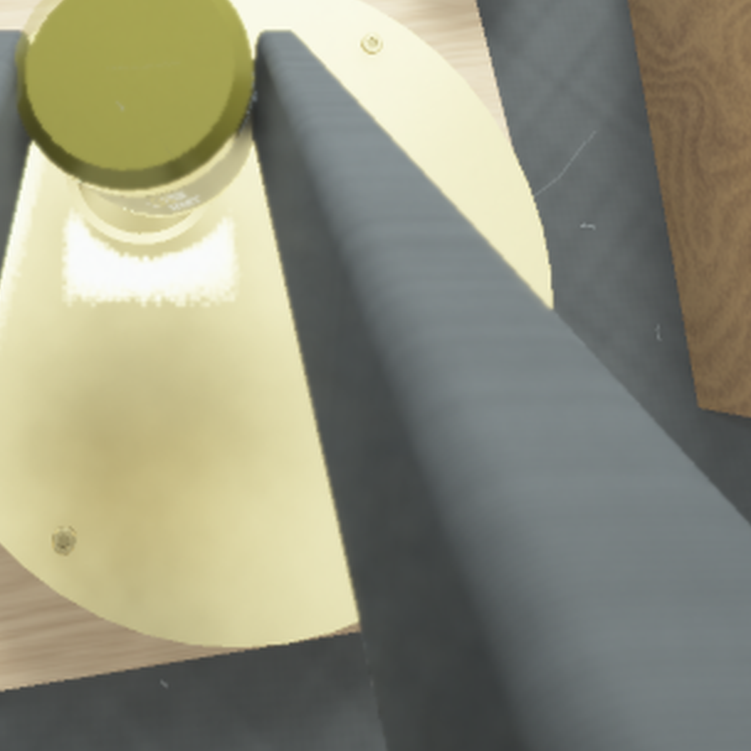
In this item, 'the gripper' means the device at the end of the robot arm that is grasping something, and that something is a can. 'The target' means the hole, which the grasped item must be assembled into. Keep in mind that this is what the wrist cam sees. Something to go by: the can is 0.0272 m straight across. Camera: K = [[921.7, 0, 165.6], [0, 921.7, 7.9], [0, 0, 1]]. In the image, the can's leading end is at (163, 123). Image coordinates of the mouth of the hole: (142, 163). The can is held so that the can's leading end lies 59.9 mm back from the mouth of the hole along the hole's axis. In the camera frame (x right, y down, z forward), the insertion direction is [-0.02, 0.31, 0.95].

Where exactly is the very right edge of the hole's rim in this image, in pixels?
(210, 163)

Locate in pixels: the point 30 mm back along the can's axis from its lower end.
(135, 74)

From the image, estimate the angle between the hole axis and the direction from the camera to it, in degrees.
8.3°

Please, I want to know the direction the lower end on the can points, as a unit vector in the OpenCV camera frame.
[0.11, 0.30, 0.95]

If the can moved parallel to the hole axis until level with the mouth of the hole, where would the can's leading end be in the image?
(157, 177)

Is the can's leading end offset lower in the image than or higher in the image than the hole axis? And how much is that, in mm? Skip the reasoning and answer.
Lower, 3 mm

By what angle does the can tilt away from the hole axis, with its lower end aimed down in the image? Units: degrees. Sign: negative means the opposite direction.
-0.1

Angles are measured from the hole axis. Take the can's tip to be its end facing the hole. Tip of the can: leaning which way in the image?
Right

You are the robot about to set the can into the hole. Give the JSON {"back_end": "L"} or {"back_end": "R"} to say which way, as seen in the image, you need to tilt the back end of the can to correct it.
{"back_end": "R"}

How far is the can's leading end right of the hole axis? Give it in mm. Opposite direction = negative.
+3
